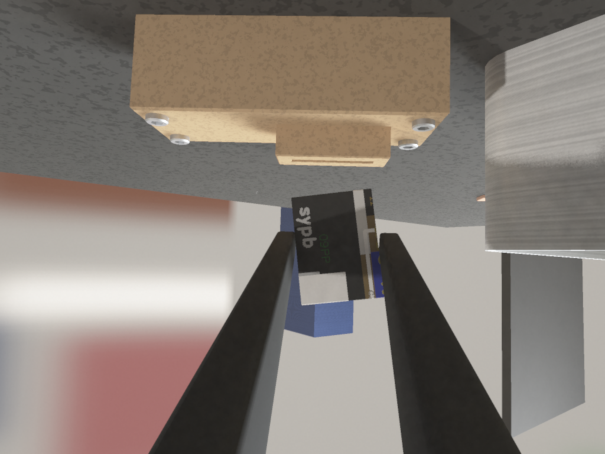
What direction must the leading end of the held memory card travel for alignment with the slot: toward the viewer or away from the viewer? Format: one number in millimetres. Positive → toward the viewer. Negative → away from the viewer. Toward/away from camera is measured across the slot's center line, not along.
0.0
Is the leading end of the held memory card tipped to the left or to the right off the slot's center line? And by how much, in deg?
left, 8°
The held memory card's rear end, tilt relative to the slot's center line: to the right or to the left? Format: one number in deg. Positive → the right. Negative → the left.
8
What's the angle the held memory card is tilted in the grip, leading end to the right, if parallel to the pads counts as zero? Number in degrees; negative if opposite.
-7
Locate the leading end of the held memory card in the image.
(330, 193)
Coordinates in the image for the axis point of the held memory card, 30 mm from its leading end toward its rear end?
(341, 294)
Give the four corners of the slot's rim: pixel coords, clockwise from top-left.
(291, 159), (373, 161), (372, 163), (291, 161)
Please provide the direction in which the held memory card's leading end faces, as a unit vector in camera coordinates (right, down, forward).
[-0.10, -0.99, 0.12]
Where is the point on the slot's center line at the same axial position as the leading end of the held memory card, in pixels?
(330, 193)
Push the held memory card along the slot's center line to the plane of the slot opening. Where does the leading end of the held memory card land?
(331, 161)
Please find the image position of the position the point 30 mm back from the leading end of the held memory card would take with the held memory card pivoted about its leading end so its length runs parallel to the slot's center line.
(328, 294)
